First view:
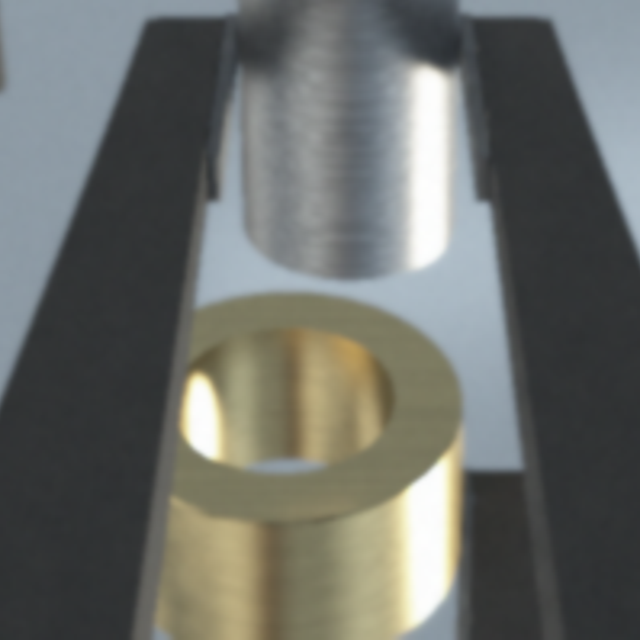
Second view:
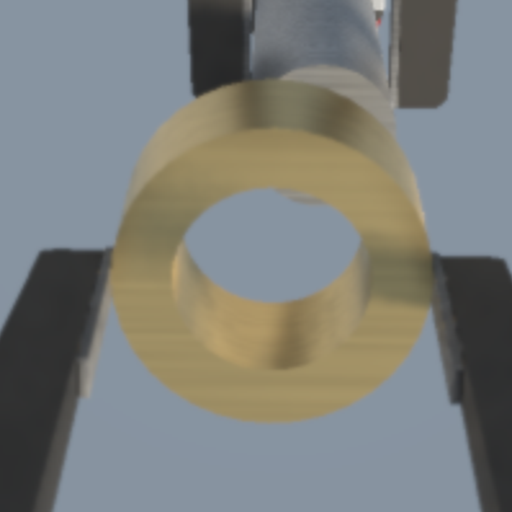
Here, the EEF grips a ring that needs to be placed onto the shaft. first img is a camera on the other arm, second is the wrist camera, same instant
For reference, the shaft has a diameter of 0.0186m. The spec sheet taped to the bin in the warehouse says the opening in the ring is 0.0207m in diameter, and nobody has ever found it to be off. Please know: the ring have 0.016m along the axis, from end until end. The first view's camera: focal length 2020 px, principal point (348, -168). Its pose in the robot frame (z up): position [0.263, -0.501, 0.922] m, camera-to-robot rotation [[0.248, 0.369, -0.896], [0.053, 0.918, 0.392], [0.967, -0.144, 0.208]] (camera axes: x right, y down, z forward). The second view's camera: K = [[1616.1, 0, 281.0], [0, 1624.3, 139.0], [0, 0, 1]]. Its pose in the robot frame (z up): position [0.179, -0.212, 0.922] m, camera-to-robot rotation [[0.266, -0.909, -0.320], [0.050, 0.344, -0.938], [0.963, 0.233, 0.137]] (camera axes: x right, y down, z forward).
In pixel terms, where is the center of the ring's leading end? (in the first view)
(284, 396)
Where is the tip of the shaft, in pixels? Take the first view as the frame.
(348, 217)
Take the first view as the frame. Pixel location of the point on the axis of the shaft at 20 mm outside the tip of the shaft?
(348, 402)
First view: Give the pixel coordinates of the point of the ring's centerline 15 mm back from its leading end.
(286, 523)
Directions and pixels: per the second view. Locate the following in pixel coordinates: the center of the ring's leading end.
(272, 219)
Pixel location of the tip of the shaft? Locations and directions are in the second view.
(322, 136)
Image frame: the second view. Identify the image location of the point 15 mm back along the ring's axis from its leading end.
(272, 276)
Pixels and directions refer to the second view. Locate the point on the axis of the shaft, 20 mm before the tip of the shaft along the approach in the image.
(325, 197)
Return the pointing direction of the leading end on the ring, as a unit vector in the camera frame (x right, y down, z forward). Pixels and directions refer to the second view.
[0.00, -0.34, 0.94]
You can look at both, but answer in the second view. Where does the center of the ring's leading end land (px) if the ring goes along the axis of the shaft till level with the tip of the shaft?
(274, 153)
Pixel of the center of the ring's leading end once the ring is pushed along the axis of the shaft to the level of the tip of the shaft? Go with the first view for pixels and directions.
(281, 203)
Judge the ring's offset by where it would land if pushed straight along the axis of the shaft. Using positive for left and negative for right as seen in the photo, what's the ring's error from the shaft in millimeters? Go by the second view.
+6.0 mm
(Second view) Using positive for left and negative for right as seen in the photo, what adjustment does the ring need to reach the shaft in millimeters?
-6.0 mm
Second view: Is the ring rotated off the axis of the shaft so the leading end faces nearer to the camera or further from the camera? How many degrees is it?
0 degrees
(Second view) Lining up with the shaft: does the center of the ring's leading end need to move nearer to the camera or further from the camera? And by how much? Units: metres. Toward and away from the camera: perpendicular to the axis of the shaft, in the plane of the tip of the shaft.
nearer, 0.0020 m
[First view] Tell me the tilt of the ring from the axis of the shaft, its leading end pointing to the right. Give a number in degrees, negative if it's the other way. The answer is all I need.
0
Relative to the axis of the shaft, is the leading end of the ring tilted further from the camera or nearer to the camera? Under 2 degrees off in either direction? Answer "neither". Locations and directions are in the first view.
neither
